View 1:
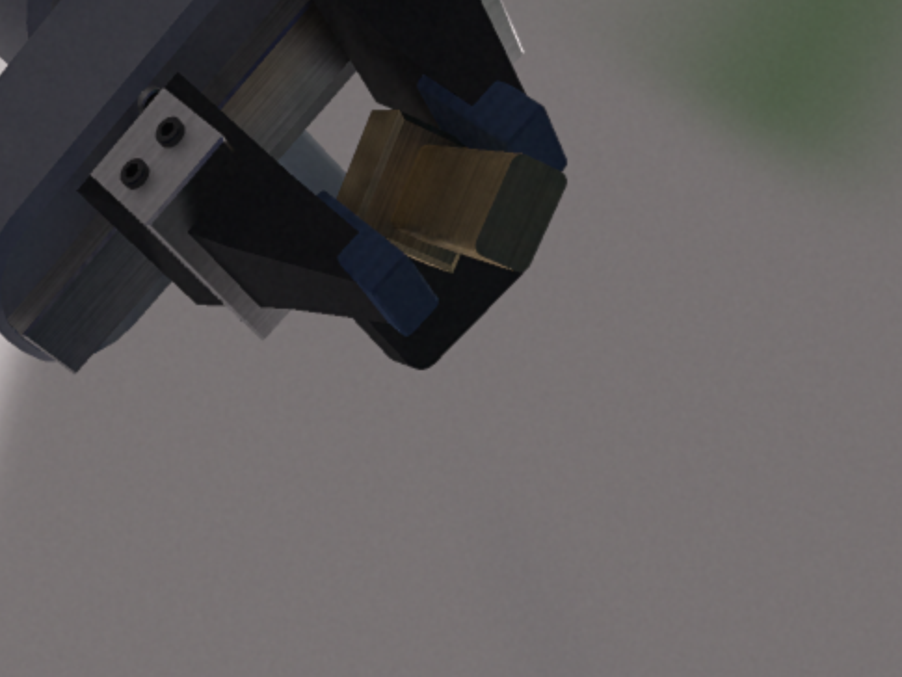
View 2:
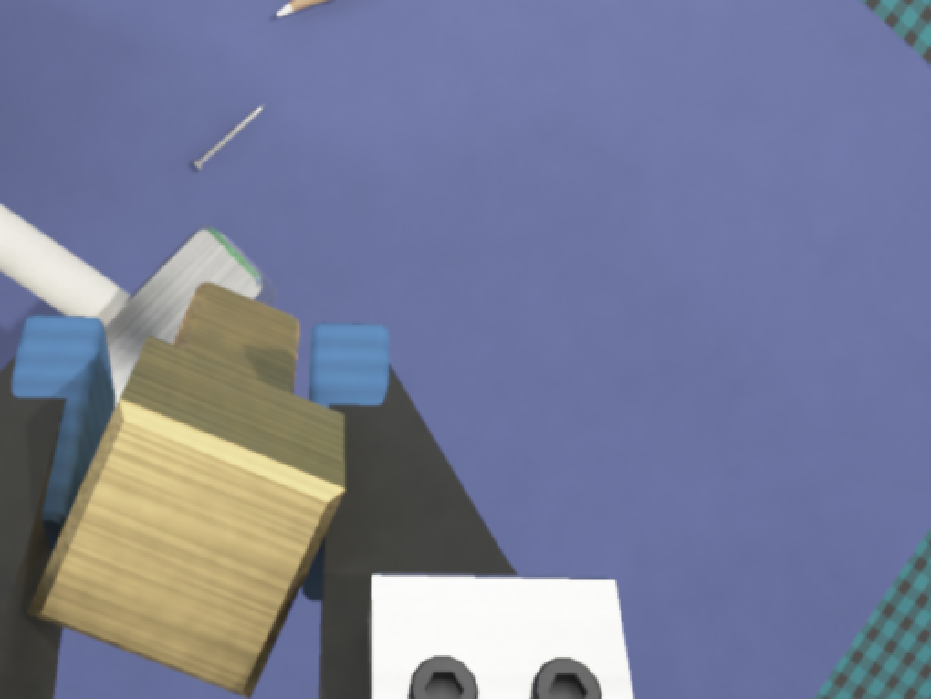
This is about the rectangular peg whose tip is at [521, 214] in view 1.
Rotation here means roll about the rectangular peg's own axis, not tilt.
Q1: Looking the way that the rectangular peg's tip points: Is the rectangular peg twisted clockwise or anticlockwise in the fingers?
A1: Clockwise

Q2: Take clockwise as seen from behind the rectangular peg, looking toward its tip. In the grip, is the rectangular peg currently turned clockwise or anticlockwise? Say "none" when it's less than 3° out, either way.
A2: Clockwise

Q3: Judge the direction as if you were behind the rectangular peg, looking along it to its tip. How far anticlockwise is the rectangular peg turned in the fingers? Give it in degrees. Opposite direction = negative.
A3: -21.5
